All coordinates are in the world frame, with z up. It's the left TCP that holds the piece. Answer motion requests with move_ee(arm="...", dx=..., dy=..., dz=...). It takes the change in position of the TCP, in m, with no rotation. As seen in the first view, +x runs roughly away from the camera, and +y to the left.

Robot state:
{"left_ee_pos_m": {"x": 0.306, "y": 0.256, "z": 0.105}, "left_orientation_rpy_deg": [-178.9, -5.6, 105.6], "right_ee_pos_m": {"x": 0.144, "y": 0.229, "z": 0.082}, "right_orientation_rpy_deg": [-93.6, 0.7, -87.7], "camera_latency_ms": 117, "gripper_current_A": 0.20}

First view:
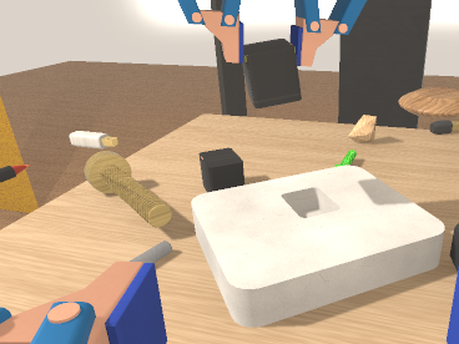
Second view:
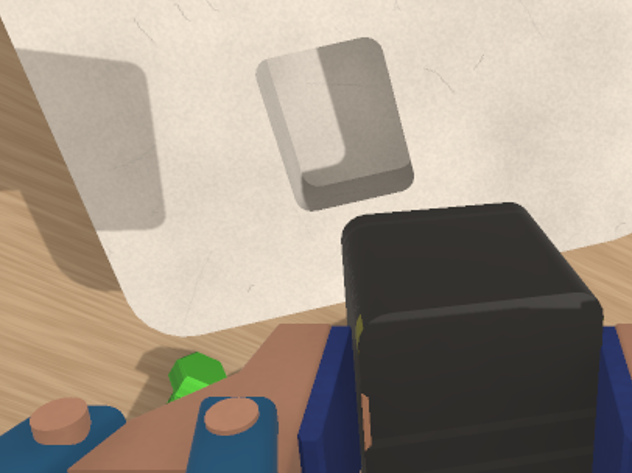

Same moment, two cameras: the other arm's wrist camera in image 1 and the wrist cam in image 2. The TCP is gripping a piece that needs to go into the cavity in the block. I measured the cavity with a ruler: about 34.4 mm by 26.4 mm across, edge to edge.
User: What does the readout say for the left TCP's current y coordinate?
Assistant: 0.256 m
